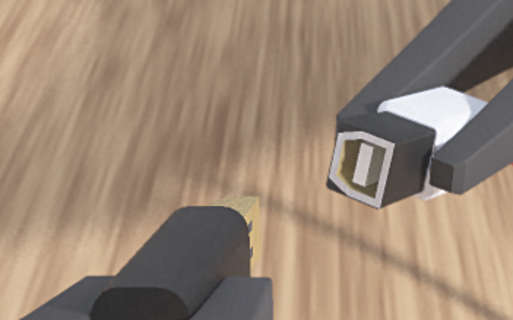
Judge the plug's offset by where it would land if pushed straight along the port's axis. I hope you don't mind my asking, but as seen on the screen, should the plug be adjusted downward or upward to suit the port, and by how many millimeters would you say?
Upward, 2.1 mm
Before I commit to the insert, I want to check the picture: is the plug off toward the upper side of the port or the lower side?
It's off toward the lower side in the picture.
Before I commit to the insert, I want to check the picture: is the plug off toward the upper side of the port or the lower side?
It's off toward the lower side in the picture.
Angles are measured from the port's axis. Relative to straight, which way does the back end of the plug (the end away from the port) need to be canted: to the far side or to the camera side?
Far side
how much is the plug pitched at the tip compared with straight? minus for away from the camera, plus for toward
-20°
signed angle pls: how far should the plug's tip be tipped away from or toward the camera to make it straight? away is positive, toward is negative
-20°
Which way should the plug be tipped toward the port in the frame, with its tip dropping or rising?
dropping
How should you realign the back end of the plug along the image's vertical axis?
Tilt it up
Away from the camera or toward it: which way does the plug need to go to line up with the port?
toward
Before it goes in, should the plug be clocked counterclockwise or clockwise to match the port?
clockwise
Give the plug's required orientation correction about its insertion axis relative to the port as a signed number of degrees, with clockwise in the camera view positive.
14°
